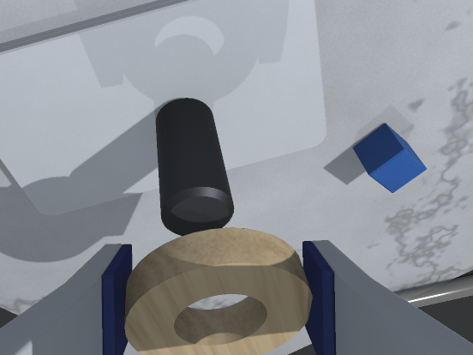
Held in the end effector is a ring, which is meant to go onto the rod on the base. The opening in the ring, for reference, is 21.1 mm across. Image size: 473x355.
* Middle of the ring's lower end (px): [215, 285]
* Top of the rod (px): [198, 217]
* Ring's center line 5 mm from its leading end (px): [218, 304]
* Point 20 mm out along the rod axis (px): [208, 286]
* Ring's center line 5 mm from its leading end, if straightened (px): [218, 304]
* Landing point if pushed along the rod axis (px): [206, 229]

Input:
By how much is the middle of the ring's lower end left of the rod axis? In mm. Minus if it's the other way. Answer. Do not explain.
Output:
-2

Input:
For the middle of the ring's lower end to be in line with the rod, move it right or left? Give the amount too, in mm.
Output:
Left, 2 mm

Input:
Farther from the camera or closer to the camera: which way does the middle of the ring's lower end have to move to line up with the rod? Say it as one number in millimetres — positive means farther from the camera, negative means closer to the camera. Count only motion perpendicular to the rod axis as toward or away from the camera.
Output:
-5
